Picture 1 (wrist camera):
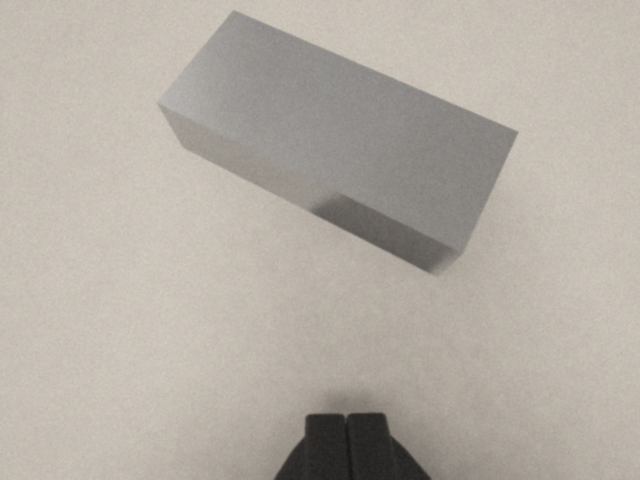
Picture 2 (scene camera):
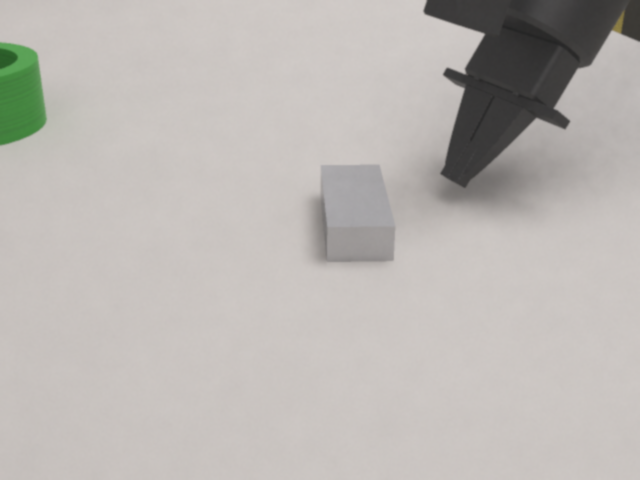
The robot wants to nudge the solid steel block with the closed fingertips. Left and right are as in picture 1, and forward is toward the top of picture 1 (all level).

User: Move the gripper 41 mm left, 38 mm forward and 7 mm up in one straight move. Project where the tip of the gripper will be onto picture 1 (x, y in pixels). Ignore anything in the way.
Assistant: (160, 249)

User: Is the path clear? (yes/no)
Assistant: yes

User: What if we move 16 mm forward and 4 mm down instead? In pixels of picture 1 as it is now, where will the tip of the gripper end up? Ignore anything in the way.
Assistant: (343, 355)

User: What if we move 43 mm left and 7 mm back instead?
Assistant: (138, 467)
